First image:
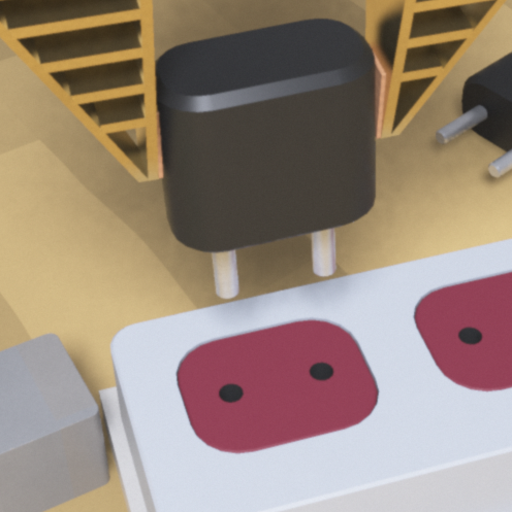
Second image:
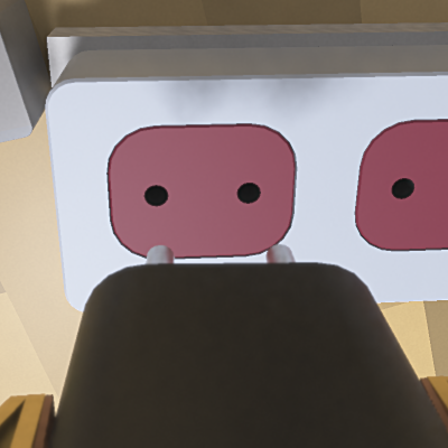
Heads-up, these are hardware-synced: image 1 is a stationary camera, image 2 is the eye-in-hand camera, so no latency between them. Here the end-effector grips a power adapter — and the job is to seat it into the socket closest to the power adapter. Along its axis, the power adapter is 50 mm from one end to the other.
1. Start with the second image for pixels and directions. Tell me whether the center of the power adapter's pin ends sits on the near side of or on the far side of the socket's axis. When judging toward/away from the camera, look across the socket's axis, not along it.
Near side

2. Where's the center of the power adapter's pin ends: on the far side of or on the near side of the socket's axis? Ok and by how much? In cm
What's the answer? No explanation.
Near side, 0.26 cm

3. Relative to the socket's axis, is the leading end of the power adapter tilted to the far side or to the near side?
Far side

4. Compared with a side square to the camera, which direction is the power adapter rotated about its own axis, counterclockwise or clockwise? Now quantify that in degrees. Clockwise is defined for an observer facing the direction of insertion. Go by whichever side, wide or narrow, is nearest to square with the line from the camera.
Clockwise, 8 degrees
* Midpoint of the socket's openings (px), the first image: (276, 382)
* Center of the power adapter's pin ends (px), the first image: (276, 281)
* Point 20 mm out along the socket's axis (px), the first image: (274, 313)
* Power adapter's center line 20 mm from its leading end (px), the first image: (270, 198)
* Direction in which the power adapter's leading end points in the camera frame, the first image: [0.06, 0.76, 0.64]
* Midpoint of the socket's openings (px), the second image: (202, 194)
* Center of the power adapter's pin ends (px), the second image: (219, 255)
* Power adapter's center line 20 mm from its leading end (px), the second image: (230, 338)
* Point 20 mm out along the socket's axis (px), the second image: (209, 250)
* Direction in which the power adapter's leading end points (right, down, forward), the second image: [-0.04, -0.29, 0.96]
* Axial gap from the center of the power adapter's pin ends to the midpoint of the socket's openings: 2.55 cm
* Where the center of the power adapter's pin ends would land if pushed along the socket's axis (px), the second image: (208, 181)
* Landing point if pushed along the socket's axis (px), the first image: (278, 370)
